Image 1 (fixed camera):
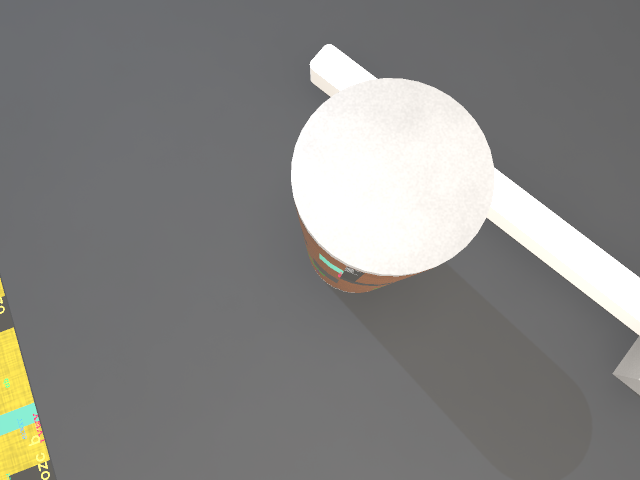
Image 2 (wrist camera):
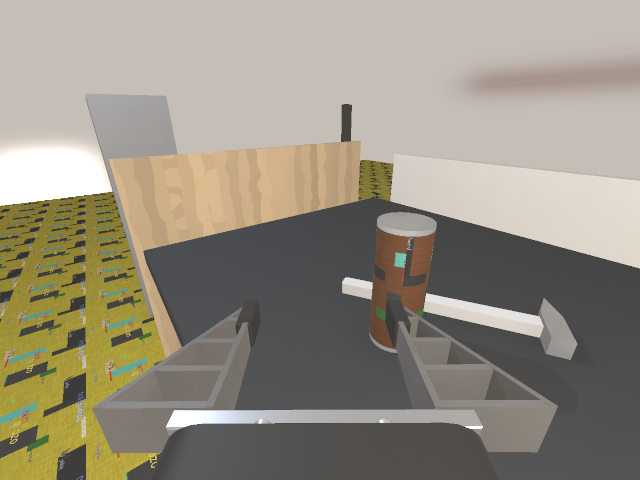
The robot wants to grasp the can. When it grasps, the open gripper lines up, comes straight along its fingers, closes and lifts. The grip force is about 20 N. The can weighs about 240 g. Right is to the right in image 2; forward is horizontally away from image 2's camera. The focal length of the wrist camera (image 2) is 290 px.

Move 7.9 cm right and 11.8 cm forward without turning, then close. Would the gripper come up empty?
Yes
